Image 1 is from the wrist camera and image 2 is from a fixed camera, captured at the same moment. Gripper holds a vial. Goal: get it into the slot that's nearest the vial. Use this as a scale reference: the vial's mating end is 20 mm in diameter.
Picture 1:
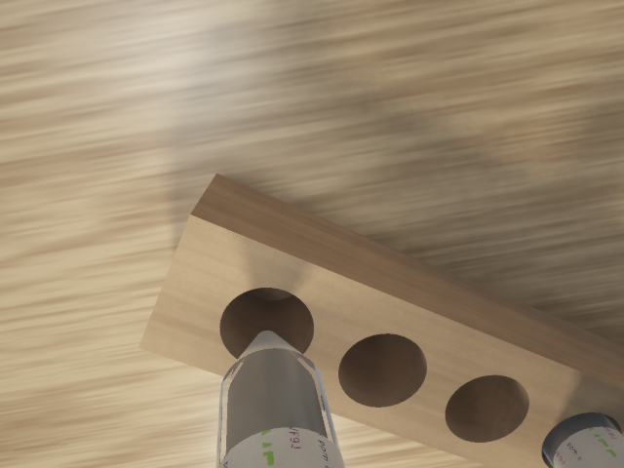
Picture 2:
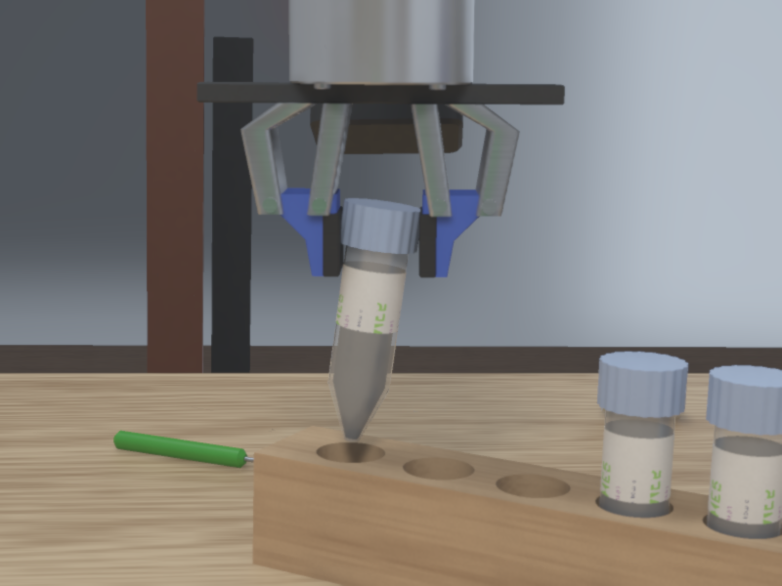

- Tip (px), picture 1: [266, 339]
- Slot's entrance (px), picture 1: [267, 329]
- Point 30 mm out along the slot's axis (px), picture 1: [259, 421]
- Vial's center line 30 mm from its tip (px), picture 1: [276, 438]
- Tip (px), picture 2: [351, 439]
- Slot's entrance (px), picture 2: [350, 452]
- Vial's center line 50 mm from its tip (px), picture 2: [371, 289]
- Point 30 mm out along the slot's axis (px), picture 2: [353, 362]
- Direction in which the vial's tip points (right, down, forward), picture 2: [-0.14, 0.98, 0.17]
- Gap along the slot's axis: 4 mm
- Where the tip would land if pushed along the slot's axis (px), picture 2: [351, 452]
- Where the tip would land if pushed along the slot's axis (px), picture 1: [267, 329]

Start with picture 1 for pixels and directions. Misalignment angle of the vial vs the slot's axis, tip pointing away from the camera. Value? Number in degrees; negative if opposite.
1

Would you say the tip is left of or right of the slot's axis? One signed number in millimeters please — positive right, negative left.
0

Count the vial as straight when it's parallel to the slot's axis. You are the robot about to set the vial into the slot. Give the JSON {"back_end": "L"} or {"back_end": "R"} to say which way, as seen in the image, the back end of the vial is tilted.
{"back_end": "R"}
